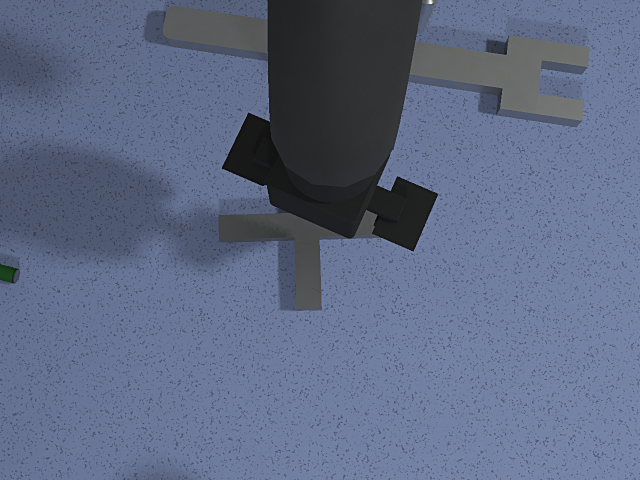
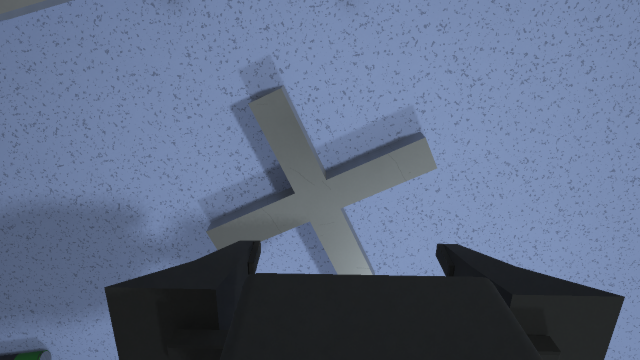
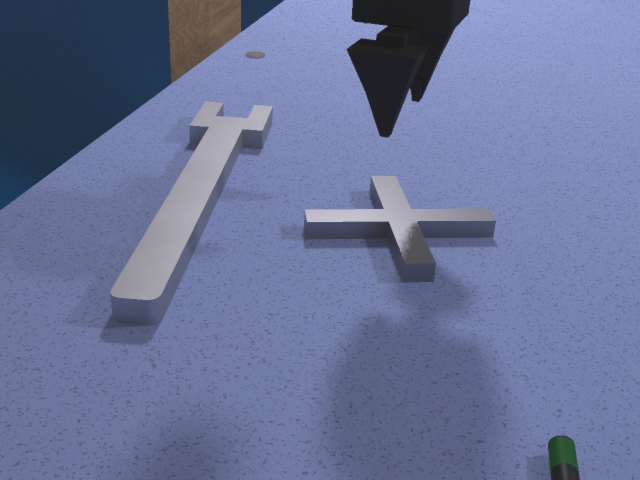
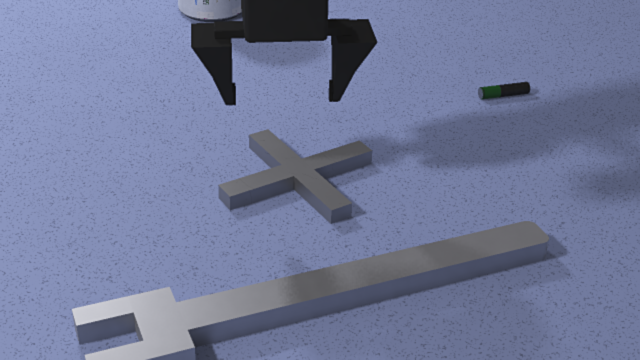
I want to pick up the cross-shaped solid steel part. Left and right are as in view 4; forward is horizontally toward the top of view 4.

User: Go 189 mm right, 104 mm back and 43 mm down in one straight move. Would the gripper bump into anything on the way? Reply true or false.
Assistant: false
